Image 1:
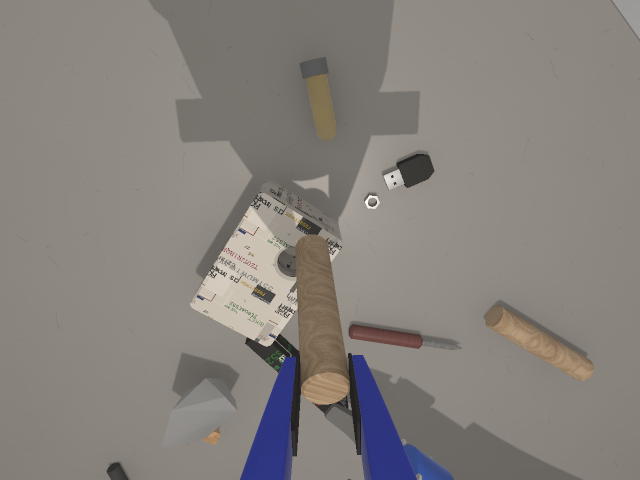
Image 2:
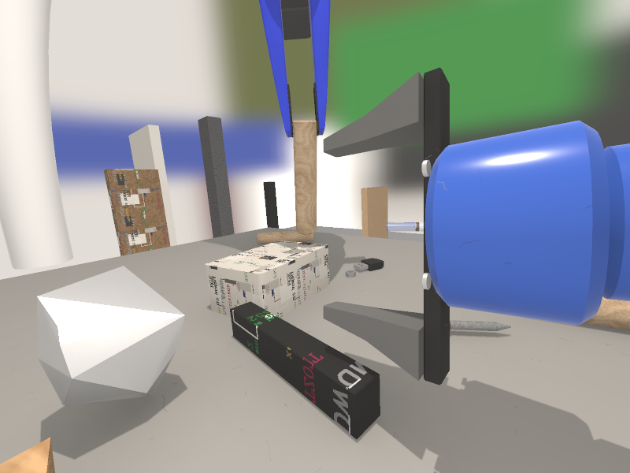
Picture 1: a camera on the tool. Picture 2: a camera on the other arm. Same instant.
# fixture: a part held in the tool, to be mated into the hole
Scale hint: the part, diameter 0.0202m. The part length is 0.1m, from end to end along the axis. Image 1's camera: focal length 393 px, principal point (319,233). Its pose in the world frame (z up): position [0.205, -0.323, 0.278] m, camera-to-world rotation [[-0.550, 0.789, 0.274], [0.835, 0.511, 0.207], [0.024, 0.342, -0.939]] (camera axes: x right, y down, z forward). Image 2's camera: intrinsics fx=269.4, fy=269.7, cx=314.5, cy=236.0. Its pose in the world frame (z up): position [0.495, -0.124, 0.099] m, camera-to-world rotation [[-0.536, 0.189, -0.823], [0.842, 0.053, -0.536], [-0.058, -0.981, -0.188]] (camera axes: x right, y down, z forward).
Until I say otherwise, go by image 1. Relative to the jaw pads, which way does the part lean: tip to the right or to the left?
Left
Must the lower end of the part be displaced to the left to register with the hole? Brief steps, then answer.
Tip at (311,247), hole at (293,263)
Gap along the axis ≈ 14.2 mm
Pushed straight in, it lands at (311,238)
Its miss has a component of 17.2 px to the right
Scale that way ≈ 1.53 px/mm
Offset = 17.2 / 1.53 = 11.2 mm
=> Yes
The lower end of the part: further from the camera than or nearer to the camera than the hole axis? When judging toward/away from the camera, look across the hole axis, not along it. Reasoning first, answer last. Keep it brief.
Image 1: tip at (311,247), hole at (293,263)
Image 2: tip at (306,231), hole at (293,250)
Let g be the gap along the axis, d the offset away from image 1's camera, and s the offset to the right in image 1
s ≈ 11.2 mm
In image 1 it looks -11.1 mm out along the axis: 0.41 g + 0.91 d - 0.05 s = -11.1
In image 2 it looks 17.6 mm out along the axis: 0.97 g - 0.23 d - 0.03 s = 17.6
Solving: g = 14.2 mm, d = -18.0 mm
=> Nearer
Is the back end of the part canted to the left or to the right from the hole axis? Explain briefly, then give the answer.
Tip at (311,247)
50 mm back along its center line: (317,304)
If it were straight, that would be at (312,285)
The difference has a component of 6.5 px to the right
At about 2.0 px/mm, that's 6.5 / 2.0 = 3.2 mm
Its back end leans asin(3.2 / 50) = 4° that way, so its tip points to the left
=> Right
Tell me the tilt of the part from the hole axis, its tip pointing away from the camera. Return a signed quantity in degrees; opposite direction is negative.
-13
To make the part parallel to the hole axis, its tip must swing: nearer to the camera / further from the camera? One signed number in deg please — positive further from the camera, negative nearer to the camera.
13
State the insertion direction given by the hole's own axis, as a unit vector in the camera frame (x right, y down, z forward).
[-0.02, -0.34, 0.94]
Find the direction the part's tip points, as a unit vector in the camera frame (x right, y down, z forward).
[-0.07, -0.55, 0.83]
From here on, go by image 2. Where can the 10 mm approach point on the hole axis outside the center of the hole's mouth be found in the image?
(293,239)
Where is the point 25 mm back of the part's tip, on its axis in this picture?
(306,206)
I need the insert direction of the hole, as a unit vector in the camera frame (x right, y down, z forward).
[0.06, 0.98, 0.19]
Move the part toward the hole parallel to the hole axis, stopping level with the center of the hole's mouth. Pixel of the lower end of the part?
(307,245)
